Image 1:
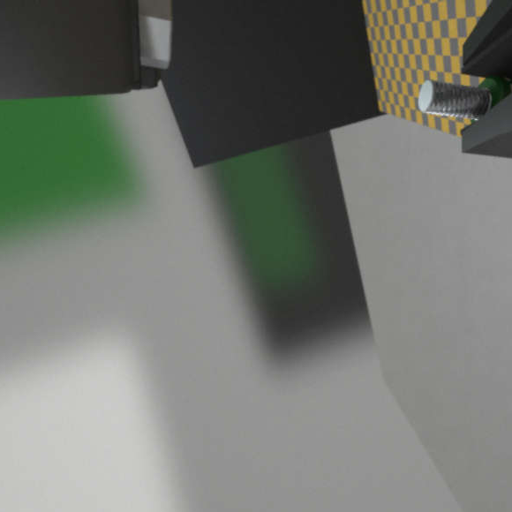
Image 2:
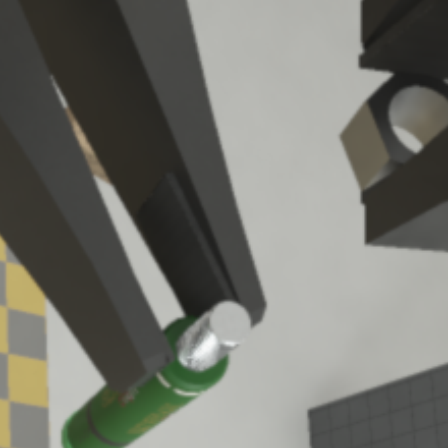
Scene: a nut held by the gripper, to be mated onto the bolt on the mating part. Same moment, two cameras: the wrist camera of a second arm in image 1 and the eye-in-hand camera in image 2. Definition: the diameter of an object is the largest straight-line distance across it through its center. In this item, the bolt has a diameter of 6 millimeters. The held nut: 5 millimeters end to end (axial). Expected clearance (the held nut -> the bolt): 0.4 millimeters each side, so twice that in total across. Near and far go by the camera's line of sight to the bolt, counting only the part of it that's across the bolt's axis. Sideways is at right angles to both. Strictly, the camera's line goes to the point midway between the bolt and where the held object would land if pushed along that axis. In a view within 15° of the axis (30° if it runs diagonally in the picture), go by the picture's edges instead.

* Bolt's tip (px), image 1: (425, 95)
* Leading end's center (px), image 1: (169, 32)
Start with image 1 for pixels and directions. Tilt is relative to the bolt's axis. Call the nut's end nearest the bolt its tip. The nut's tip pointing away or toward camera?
away
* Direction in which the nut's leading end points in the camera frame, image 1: [0.91, -0.01, 0.42]
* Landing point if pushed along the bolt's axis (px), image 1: (428, 76)
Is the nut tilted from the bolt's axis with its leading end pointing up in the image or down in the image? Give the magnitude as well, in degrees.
Down, 1.3°
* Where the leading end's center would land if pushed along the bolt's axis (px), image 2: (205, 322)
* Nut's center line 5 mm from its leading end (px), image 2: (425, 122)
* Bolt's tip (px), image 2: (230, 322)
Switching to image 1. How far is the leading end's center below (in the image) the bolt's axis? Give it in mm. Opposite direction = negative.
-3.4
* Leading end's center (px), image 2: (394, 158)
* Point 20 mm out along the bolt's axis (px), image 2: (301, 264)
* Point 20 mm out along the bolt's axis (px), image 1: (321, 79)
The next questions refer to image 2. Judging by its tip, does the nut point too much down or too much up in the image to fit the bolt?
down
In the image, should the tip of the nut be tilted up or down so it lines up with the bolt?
up
